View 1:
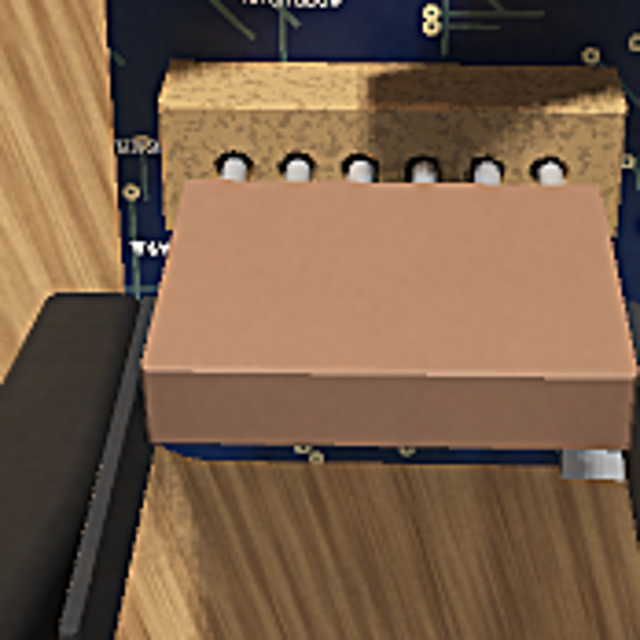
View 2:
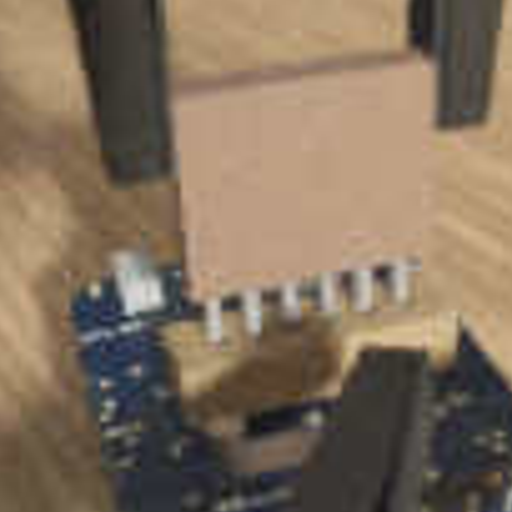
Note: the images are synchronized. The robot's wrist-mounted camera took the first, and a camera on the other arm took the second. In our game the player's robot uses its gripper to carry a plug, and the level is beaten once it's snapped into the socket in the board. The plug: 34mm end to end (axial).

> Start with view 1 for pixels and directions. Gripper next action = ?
It's lined up and straight, so push it straight in.
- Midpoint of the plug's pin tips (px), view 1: (392, 172)
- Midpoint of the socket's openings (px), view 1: (391, 172)
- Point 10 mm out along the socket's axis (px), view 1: (390, 231)
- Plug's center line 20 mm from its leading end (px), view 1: (390, 297)
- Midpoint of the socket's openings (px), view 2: (310, 318)
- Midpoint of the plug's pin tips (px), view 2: (309, 318)
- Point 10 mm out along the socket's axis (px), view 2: (306, 252)
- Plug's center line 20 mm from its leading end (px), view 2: (303, 181)
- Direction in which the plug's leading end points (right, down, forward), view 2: [-0.07, 0.84, 0.54]
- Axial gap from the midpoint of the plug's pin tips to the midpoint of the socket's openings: 0 mm
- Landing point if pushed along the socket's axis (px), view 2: (309, 319)
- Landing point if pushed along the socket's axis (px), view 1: (392, 171)
